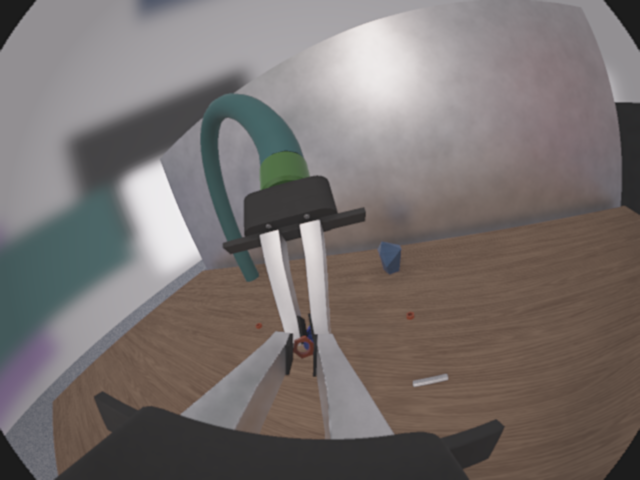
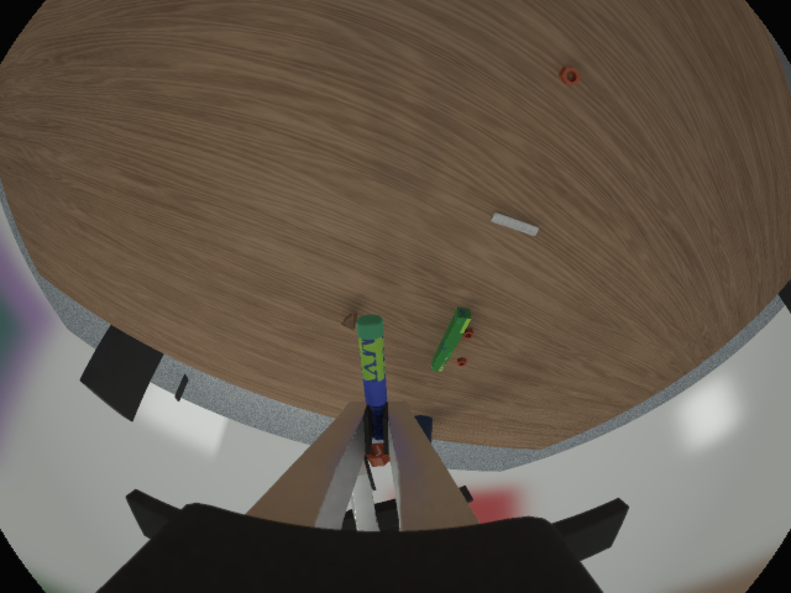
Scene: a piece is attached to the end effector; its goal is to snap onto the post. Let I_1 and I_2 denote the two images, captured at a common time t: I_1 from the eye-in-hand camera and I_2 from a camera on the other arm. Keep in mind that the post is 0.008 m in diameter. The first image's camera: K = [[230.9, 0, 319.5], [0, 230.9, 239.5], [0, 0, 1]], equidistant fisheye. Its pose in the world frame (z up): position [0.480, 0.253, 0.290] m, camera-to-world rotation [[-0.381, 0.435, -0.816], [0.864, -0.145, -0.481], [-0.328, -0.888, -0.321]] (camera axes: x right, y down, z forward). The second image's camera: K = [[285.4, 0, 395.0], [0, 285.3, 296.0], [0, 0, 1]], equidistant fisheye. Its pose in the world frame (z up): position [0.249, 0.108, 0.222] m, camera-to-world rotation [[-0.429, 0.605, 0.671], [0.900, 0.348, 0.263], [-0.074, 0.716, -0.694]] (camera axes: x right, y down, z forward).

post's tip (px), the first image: (309, 345)
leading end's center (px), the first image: (302, 346)
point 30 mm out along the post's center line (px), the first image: (303, 362)
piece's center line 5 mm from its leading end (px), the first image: (303, 347)
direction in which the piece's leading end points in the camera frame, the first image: [-0.16, 0.28, 0.95]
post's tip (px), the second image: (379, 435)
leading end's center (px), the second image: (376, 450)
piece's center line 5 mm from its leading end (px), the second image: (379, 456)
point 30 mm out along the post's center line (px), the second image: (383, 467)
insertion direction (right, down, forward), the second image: [-0.03, -0.94, -0.34]
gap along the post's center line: 9.0 mm
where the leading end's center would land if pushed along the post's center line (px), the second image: (375, 440)
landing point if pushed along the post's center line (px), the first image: (304, 342)

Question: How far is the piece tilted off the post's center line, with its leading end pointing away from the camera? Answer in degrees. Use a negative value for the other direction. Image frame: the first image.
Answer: +13

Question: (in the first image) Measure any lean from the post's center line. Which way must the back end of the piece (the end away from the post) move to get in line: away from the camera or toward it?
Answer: Away from the camera

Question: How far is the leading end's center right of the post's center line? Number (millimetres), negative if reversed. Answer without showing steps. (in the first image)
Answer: -3.8

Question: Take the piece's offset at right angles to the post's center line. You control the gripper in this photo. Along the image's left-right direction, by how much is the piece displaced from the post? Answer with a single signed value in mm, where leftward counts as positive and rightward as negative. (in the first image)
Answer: +3.8 mm

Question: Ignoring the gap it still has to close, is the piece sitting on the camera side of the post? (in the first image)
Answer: Yes

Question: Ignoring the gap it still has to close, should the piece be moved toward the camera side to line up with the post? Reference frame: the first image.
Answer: No

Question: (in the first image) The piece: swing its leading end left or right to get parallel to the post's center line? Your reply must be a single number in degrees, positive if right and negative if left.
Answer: +9

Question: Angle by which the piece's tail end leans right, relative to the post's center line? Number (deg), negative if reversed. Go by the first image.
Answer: +9

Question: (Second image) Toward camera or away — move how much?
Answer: 3.0 mm away from the camera.

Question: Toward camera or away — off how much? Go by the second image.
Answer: 3.0 mm toward the camera.
